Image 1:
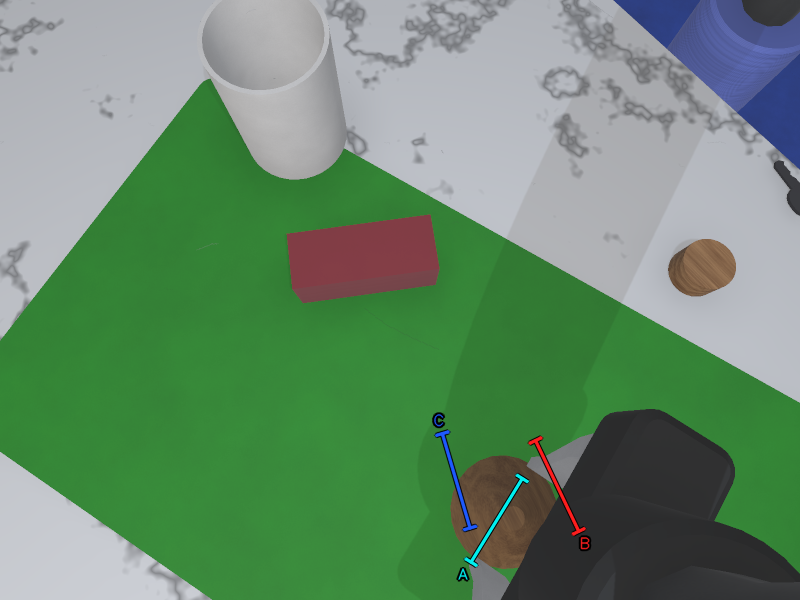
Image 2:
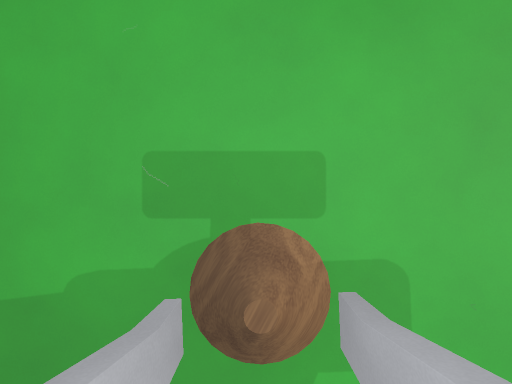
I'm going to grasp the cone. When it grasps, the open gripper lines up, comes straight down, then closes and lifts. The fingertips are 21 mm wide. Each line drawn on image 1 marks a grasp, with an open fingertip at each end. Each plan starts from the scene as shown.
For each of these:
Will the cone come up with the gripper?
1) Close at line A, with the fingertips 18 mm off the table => No.
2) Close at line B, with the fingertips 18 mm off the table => No.
